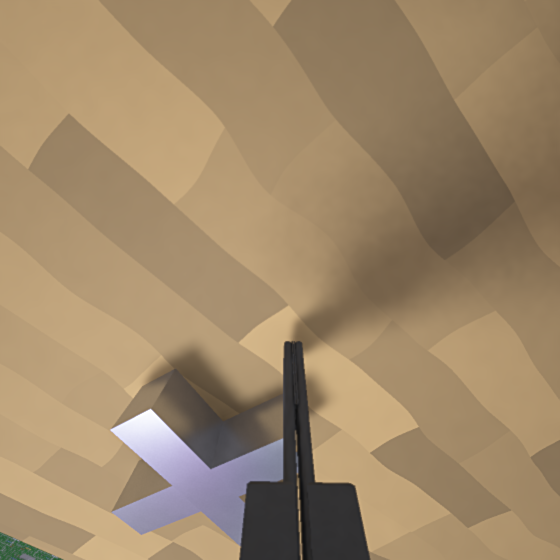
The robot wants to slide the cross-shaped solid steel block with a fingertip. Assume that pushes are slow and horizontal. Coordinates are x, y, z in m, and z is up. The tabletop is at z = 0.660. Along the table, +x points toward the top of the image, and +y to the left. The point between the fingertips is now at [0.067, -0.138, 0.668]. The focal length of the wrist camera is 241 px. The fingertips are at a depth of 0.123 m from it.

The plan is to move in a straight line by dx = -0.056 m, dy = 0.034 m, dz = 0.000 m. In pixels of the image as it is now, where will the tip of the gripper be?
[232, 434]

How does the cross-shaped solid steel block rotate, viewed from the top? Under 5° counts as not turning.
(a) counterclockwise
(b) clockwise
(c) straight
b

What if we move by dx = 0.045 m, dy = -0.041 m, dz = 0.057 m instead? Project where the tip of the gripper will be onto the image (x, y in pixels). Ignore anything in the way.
[491, 342]

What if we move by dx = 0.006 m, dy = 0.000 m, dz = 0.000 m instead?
[292, 344]

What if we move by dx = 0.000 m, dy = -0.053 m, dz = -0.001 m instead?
[394, 353]
